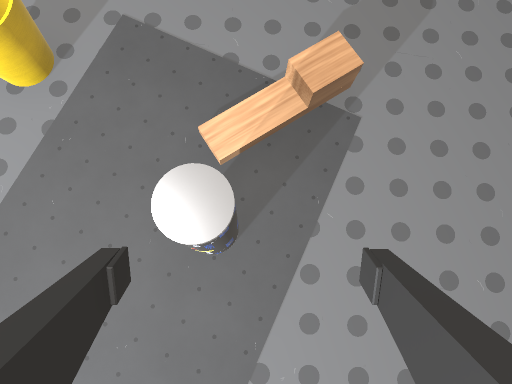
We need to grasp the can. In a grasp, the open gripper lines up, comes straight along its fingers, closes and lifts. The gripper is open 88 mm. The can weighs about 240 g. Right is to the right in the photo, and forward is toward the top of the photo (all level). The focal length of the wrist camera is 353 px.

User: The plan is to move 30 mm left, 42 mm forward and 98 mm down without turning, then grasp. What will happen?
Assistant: It's held firmly, and lifts cleanly.

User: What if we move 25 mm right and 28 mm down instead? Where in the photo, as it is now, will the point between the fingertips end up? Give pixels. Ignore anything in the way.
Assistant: (301, 265)

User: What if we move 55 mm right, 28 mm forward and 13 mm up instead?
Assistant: (395, 186)

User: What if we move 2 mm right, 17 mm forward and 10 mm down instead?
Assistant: (250, 223)

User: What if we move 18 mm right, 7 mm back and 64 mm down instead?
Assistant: (278, 278)

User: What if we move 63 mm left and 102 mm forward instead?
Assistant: (105, 28)

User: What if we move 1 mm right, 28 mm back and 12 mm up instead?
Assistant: (249, 348)

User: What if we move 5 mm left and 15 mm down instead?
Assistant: (233, 264)

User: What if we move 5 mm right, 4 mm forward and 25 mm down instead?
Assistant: (257, 256)
